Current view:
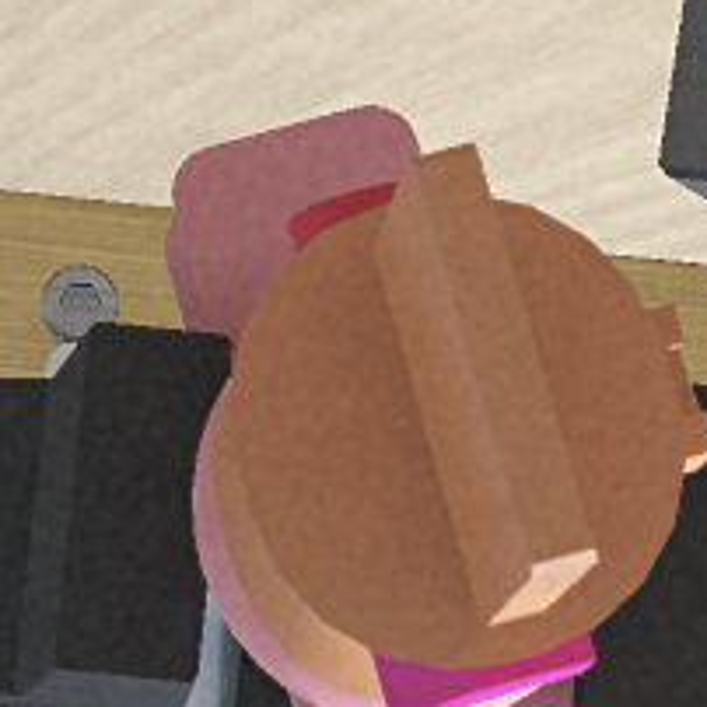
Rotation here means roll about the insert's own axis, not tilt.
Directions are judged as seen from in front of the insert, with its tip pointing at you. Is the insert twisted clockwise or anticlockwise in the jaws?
Anticlockwise

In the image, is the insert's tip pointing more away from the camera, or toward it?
Toward
